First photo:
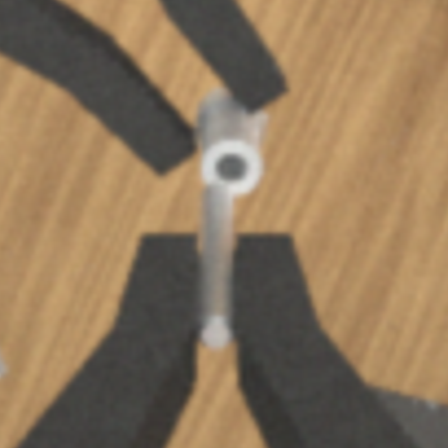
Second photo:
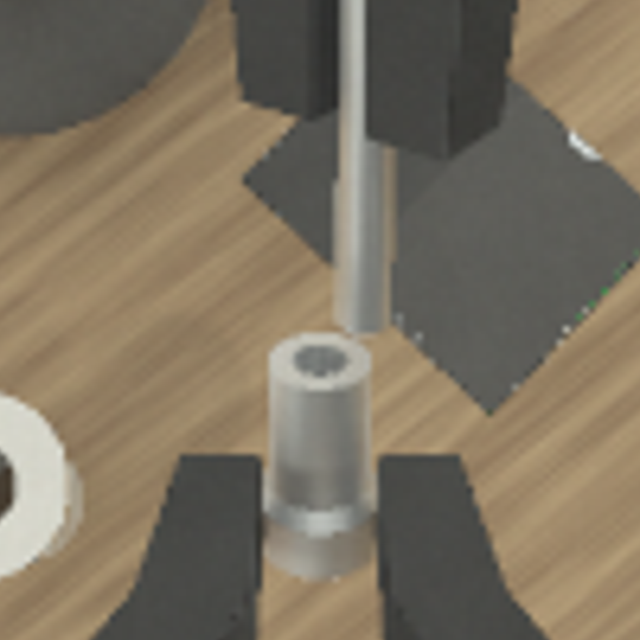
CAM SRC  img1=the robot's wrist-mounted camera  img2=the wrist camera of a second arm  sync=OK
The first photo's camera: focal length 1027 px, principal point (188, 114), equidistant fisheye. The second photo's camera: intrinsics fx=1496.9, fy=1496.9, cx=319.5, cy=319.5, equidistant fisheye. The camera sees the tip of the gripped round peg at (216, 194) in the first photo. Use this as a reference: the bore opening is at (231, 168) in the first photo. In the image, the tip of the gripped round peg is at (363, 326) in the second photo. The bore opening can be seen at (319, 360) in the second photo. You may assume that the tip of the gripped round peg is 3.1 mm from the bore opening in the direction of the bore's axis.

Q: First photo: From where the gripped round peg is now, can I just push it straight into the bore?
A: No. Move the gripped round peg 3 mm right and 3 mm closer to the camera. Then slide it straight in.
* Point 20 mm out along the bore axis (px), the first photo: (233, 222)
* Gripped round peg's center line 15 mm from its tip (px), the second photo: (365, 187)
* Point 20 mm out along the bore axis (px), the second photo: (319, 174)
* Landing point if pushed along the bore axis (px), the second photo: (362, 353)
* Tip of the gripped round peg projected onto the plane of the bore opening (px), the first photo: (216, 186)
